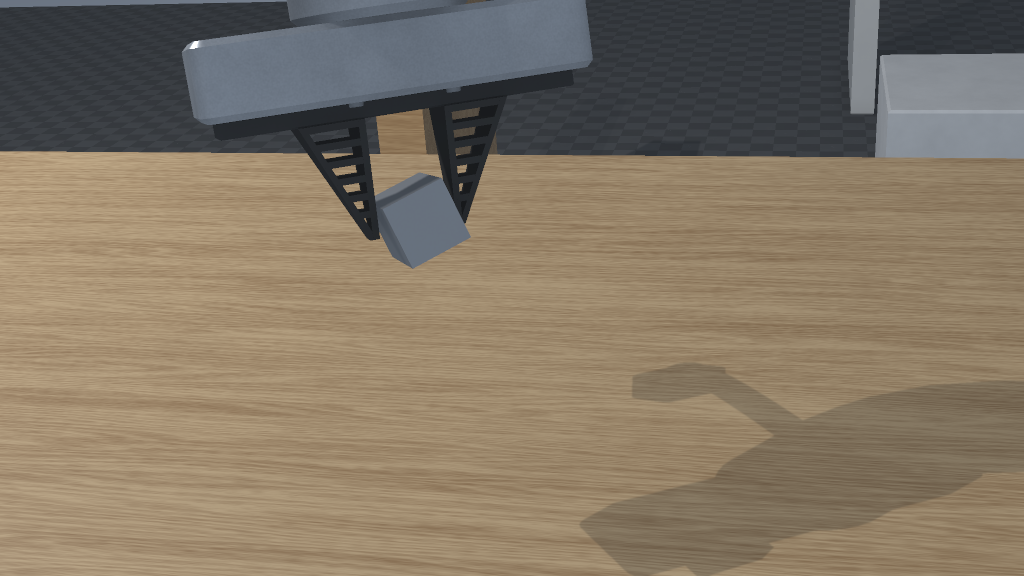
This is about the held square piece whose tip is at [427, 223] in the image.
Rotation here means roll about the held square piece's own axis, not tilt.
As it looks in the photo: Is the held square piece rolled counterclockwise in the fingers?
Yes
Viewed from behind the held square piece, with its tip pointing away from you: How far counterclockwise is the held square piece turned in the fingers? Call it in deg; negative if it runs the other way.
-18
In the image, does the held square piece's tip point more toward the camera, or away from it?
Toward
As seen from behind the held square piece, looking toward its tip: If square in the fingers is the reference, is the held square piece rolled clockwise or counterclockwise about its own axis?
Clockwise
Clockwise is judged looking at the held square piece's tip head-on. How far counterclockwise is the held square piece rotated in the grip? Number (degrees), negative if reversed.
18
